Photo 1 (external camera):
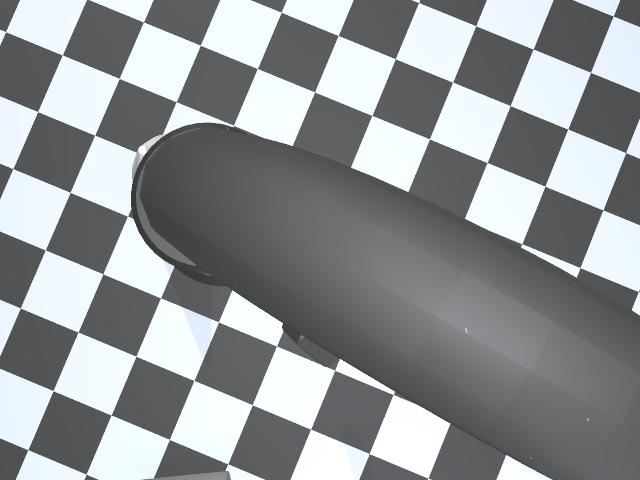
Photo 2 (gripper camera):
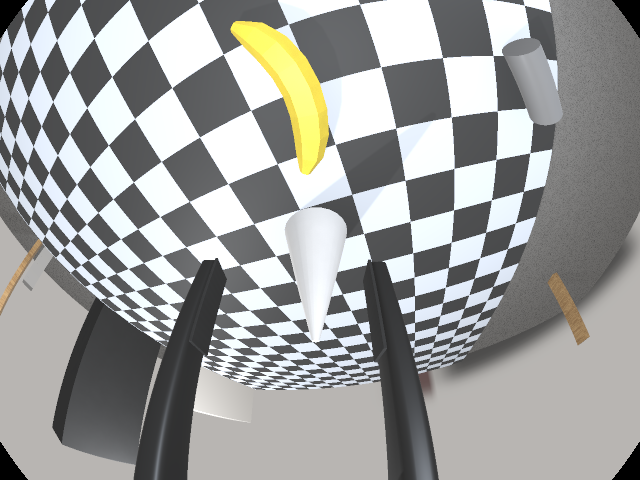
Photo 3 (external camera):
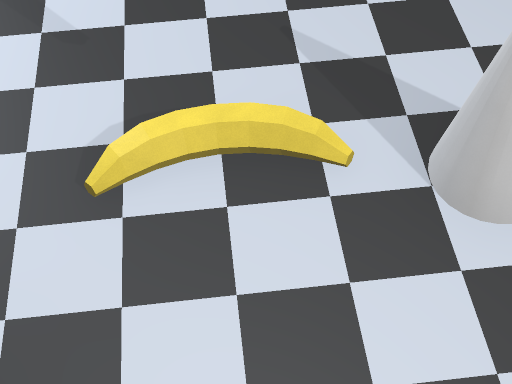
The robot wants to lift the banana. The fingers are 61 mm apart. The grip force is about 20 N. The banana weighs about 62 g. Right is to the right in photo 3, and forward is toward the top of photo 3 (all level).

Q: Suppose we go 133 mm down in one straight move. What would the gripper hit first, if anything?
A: Nothing
